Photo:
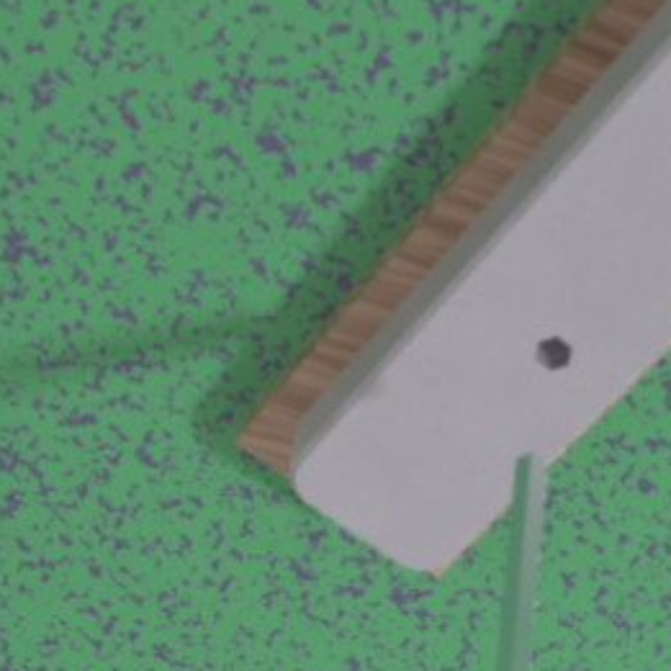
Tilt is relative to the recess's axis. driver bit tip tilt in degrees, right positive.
2.5
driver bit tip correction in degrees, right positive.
-2.5
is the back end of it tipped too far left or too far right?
left
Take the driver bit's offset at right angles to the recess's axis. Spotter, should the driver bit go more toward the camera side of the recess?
Yes
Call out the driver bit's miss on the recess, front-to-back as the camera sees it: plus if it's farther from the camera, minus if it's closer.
+2.3 mm
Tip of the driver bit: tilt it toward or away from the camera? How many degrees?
Away, 8.7°
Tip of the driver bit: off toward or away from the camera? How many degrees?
Toward, 8.7°
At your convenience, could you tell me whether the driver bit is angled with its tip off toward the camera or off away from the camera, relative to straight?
Toward
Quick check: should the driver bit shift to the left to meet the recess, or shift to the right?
It should shift to the right.
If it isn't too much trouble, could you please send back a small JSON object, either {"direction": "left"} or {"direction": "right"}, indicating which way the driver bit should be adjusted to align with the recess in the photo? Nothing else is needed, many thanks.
{"direction": "right"}
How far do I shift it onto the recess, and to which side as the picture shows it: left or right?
2.2 mm to the right
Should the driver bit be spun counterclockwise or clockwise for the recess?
Clockwise
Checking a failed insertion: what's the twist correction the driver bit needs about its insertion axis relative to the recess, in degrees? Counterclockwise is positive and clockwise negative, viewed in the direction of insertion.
-8.1°
